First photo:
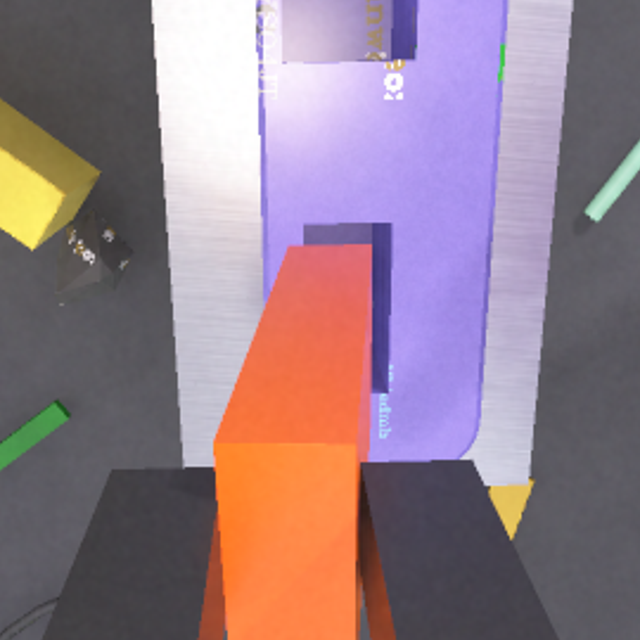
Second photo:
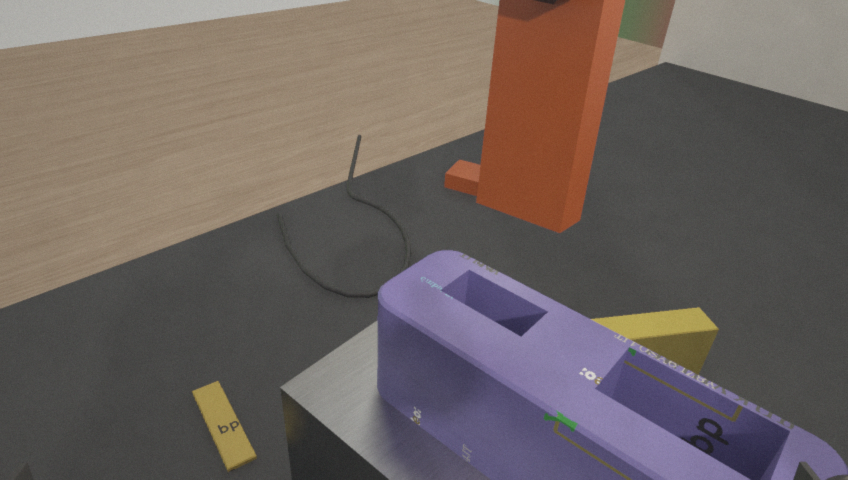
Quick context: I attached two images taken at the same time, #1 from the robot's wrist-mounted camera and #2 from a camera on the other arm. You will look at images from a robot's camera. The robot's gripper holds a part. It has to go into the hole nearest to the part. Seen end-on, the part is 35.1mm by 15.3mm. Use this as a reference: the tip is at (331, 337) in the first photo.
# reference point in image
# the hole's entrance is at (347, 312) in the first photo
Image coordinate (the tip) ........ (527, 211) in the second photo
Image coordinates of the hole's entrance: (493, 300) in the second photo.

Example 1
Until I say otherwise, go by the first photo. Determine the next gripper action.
Tilt the part's back end 5.8° right and 4.2° up in the image, pivoting on its tip. Shift the part 5.8 mm right and 4.9 mm down in the image. Then guide it straight in.
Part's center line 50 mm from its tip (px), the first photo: (312, 448)
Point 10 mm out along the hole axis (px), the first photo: (350, 322)
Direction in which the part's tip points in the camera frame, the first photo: [0.10, -0.49, 0.87]
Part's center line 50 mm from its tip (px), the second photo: (549, 72)
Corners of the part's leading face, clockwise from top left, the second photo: (476, 202), (498, 192), (580, 220), (559, 233)
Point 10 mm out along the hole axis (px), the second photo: (496, 281)
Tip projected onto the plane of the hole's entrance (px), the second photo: (511, 299)
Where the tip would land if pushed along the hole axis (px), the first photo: (322, 290)
